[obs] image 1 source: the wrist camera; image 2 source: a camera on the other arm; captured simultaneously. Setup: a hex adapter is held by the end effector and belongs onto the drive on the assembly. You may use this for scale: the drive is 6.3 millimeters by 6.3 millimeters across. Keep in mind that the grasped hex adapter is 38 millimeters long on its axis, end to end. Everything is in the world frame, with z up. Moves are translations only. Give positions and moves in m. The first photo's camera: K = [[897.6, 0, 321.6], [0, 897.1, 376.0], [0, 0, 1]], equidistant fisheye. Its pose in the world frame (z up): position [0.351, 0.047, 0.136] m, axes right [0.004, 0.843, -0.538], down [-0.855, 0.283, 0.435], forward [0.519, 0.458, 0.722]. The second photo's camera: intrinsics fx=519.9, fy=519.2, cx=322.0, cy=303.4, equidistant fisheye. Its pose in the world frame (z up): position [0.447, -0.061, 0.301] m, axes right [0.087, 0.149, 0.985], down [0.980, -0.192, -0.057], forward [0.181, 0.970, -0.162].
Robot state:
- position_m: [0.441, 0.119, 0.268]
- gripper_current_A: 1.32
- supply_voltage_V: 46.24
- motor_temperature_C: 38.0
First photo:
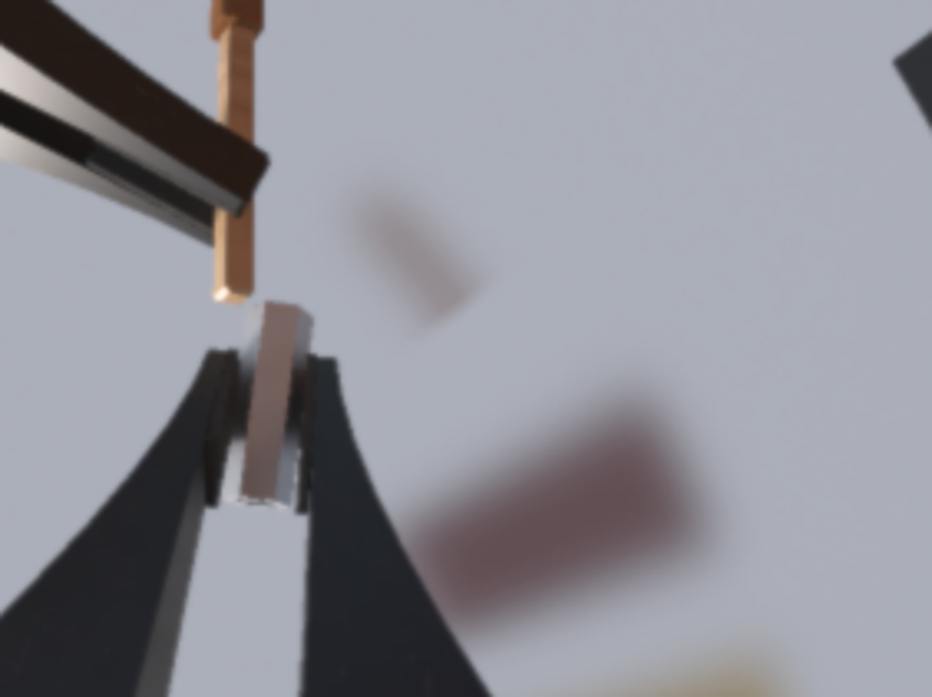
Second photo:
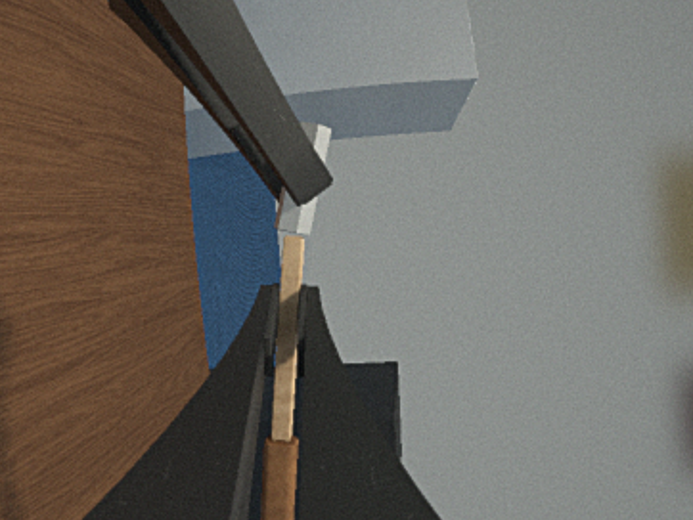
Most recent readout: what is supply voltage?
46.24 V
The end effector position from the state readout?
[0.441, 0.119, 0.268]
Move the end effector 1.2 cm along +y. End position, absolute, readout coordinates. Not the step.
[0.441, 0.131, 0.268]
